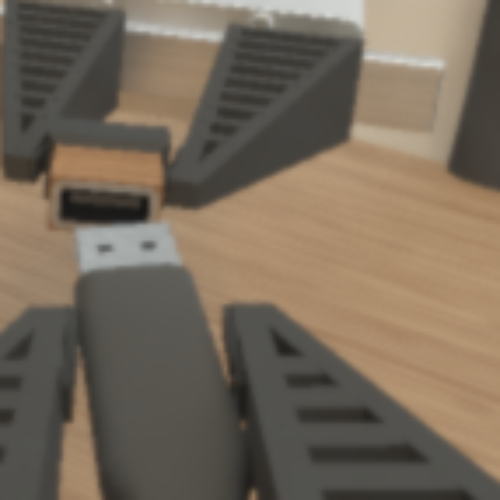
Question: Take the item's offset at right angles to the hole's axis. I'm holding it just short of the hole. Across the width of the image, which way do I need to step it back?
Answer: To the left.
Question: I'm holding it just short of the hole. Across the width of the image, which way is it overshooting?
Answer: To the right.
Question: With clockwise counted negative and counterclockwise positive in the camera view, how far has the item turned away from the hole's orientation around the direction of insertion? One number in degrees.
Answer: +7°
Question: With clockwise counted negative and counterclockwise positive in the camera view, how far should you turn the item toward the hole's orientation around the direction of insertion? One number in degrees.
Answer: -7°
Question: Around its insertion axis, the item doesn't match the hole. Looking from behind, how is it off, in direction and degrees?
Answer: Counter-clockwise by 7°
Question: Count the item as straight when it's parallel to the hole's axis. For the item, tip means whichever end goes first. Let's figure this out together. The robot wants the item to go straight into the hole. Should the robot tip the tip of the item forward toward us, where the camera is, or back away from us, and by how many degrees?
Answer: Back away from us, 5 degrees.
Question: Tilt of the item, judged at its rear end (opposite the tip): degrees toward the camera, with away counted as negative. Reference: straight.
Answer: -5°
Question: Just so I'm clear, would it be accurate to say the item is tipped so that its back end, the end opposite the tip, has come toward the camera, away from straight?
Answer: No
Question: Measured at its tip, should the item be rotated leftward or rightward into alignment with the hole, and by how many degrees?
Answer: Rightward, 7°
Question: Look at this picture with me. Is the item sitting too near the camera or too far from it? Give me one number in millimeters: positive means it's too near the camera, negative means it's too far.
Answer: +1.2 mm
